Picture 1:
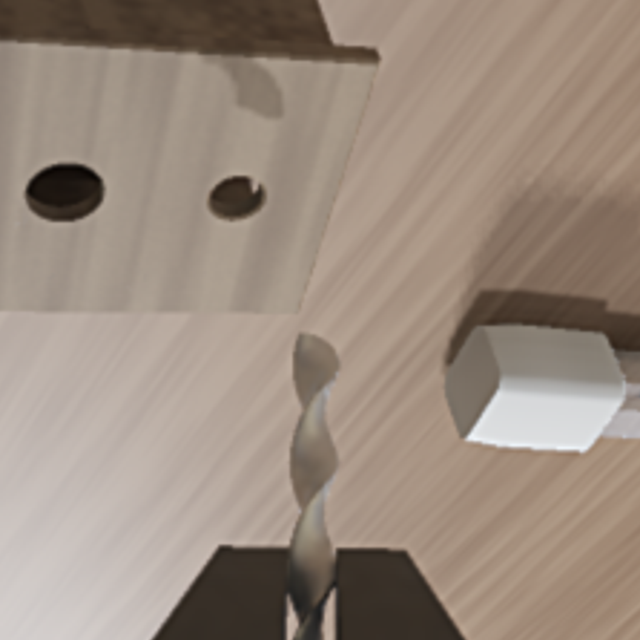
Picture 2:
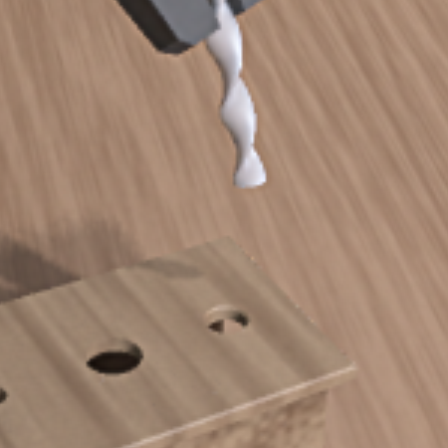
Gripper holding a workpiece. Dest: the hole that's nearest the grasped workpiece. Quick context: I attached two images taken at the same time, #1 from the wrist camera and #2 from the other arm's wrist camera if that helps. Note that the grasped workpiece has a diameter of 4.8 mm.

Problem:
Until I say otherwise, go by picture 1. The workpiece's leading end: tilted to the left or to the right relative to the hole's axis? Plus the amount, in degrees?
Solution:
Right, 13°

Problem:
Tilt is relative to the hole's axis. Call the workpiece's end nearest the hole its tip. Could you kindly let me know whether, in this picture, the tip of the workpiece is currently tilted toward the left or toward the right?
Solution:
The tip is tilted toward the right.

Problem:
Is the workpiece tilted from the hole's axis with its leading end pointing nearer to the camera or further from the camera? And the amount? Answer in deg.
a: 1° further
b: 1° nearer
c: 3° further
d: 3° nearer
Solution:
c

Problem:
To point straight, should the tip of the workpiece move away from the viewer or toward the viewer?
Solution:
toward
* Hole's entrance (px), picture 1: (237,198)
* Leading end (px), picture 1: (316,344)
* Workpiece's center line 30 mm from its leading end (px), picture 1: (311,598)
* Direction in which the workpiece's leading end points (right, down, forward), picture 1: [0.00, -0.79, 0.61]
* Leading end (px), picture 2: (249,181)
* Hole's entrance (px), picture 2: (226,319)
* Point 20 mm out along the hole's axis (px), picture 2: (229,206)
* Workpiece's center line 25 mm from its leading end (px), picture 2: (222,36)
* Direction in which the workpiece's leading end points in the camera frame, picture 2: [0.10, 0.64, 0.76]
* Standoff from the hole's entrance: 22.3 mm
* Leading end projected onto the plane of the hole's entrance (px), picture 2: (244,308)
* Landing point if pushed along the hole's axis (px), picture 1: (272,191)

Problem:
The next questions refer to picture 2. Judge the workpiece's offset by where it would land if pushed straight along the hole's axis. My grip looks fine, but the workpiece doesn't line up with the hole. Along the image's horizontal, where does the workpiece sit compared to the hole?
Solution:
To the right of it.

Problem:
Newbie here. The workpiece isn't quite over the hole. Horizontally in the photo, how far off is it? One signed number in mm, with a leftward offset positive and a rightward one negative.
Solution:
-2.6 mm
